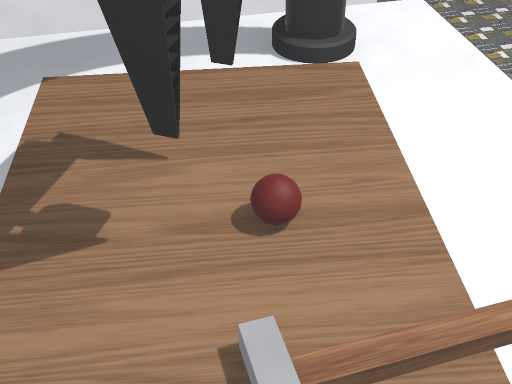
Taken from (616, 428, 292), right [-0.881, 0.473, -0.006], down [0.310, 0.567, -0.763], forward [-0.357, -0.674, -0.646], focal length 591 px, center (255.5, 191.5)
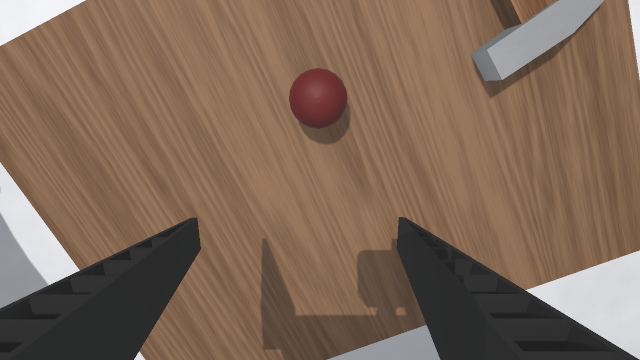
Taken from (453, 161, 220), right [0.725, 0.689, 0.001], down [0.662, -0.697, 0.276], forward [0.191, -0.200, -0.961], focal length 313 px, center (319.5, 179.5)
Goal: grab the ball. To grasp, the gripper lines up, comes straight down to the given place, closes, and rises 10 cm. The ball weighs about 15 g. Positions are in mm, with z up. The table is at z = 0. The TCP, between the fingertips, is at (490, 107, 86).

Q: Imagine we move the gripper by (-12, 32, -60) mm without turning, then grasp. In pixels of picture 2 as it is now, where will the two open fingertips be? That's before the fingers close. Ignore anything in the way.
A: (250, 145) and (399, 145)

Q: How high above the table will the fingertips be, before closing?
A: 26 mm

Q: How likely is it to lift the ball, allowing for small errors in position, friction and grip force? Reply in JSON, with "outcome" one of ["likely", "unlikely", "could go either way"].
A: {"outcome": "unlikely"}

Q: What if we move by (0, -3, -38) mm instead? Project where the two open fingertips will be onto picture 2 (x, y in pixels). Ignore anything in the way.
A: (219, 208) and (377, 208)

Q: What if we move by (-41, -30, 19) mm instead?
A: (55, 238) and (285, 238)

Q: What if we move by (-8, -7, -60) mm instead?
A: (217, 192) and (359, 192)

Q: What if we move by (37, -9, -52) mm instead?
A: (264, 242) and (406, 242)

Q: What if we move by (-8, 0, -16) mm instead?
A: (197, 210) and (379, 209)

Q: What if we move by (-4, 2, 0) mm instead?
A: (195, 225) and (394, 225)
